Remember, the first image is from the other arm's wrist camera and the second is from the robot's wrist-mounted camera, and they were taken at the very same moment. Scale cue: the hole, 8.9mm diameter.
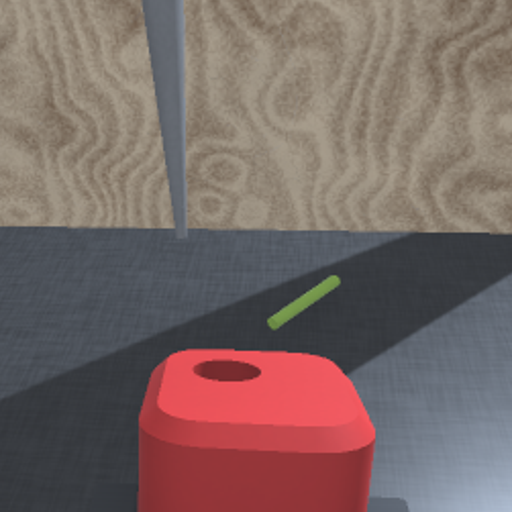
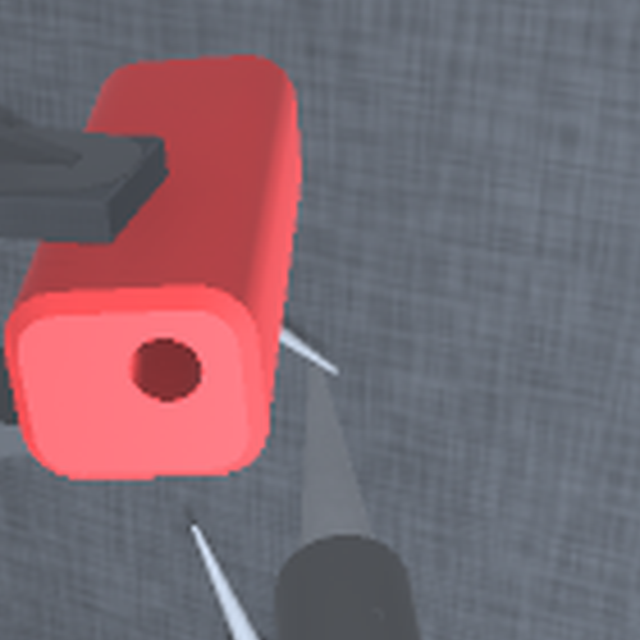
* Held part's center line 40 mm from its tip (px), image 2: (338, 554)
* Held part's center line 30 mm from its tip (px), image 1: (164, 23)
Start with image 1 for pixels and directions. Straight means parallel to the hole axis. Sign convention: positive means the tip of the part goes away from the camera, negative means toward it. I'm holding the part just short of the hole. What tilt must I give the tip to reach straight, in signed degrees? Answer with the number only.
6
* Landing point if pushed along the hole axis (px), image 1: (179, 329)
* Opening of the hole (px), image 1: (226, 370)
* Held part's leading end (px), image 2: (315, 371)
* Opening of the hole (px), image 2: (165, 370)
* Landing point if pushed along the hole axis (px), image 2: (321, 309)
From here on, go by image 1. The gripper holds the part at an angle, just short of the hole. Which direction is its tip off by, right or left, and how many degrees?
Right, 6 degrees
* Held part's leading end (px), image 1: (181, 238)
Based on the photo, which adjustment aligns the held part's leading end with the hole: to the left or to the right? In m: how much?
Right, 0.0069 m
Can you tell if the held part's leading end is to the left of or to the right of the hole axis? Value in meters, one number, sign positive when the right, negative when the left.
-0.0069
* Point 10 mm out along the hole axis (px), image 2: (155, 414)
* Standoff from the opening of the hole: 0.0142 m
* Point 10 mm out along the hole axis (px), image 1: (230, 295)
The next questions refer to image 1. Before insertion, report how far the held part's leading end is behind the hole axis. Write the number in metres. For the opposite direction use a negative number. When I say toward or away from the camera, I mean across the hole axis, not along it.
0.0195
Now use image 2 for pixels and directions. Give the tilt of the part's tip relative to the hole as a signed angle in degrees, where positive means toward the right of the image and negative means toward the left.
-4°
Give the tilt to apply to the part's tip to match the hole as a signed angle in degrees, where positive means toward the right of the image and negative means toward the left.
+4°
